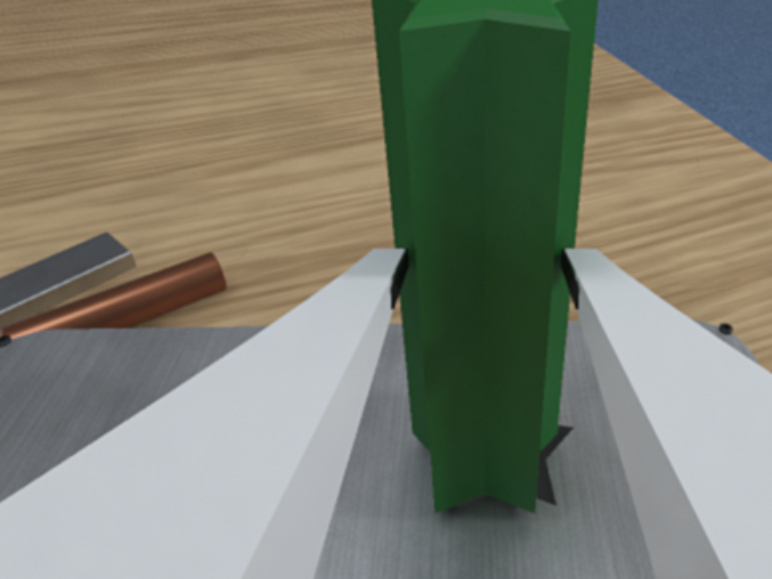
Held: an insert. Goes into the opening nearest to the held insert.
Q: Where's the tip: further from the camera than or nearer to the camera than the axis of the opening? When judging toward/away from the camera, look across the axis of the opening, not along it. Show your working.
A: Tip at [484, 456], opening at [504, 448]
Gap along the axis ≈ 1.9 mm
Pushed straight in, it lands at [484, 461]
Its miss has a component of 12.9 px nearer to the camera
Scale that way ≈ 3.21 px/mm
Offset = 12.9 / 3.21 = 4.0 mm
Answer: Nearer
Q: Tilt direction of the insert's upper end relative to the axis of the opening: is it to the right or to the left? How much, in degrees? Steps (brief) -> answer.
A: Tip at [484, 456]
50 mm back along its center line: [484, 317]
If it were straight, that would be at [484, 317]
The difference has a component of 0.0 px to the left
At about 4.46 px/mm, that's 0.0 / 4.46 = 0.0 mm
Its upper end leans asin(0.0 / 50) = 0° that way
Answer: 0 degrees
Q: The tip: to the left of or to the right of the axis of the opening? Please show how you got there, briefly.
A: Tip at [484, 456], opening at [504, 448]
Gap along the axis ≈ 1.9 mm
Pushed straight in, it lands at [484, 461]
Its miss has a component of 19.3 px to the left
Scale that way ≈ 3.71 px/mm
Offset = 19.3 / 3.71 = 5.2 mm
Answer: Left
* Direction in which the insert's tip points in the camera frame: [0.00, 0.83, 0.55]
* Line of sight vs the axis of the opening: 36 degrees
